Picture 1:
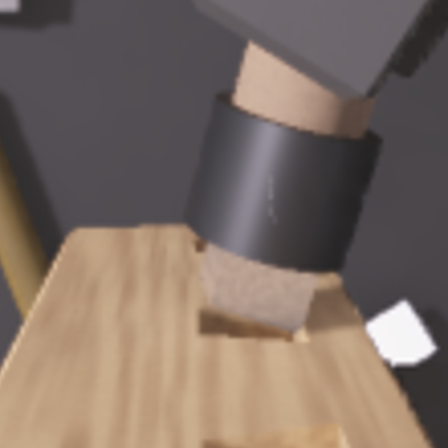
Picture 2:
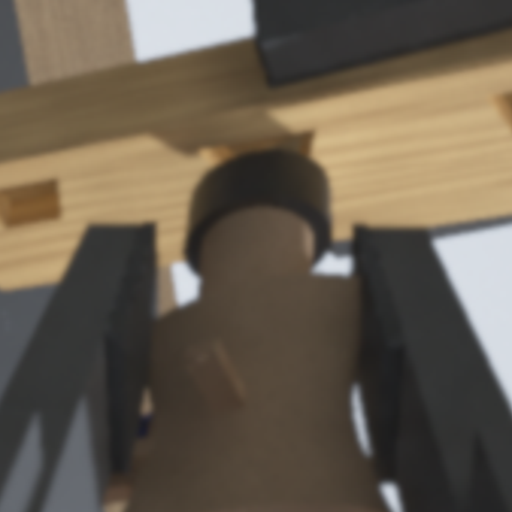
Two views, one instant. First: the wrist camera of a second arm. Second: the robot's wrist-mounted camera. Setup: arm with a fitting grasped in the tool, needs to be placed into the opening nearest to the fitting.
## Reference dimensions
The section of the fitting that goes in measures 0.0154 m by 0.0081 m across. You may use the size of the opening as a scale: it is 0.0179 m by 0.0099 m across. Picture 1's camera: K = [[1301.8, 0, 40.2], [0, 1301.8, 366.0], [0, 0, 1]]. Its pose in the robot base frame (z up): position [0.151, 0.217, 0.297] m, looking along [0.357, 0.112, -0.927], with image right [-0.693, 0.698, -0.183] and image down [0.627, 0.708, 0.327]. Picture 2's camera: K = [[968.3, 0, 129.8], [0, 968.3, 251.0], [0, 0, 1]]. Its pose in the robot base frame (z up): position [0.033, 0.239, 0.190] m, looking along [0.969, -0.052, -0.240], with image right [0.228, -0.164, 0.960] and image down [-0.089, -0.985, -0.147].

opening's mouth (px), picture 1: (249,320)
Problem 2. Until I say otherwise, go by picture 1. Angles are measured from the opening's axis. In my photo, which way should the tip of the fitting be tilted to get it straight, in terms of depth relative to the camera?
Toward the camera
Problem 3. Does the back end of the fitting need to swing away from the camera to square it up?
Yes
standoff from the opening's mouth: 1.8 mm
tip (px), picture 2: (260,173)
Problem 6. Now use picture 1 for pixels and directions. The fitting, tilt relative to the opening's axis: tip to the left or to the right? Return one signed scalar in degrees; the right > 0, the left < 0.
-15.8
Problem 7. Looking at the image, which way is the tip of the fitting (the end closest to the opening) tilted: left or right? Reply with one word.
left
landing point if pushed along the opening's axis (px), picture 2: (260,164)
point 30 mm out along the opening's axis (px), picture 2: (262,332)
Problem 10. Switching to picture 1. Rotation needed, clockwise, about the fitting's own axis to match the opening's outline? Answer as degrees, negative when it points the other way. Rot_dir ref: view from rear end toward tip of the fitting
6.4
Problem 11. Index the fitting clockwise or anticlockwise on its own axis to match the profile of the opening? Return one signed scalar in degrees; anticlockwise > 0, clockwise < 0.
-6.4
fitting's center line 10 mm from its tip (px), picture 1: (273,200)
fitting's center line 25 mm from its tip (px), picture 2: (254,278)
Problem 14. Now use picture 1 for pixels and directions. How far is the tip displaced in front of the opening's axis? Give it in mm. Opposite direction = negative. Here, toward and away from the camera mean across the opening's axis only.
-0.7
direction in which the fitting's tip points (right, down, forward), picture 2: [0.13, -0.60, 0.79]
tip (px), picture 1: (244,300)
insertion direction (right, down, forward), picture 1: [0.05, 0.96, 0.27]
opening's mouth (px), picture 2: (264,162)
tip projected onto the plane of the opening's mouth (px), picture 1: (244,318)
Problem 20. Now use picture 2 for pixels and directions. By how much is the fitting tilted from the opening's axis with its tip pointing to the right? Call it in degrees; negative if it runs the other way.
1.2
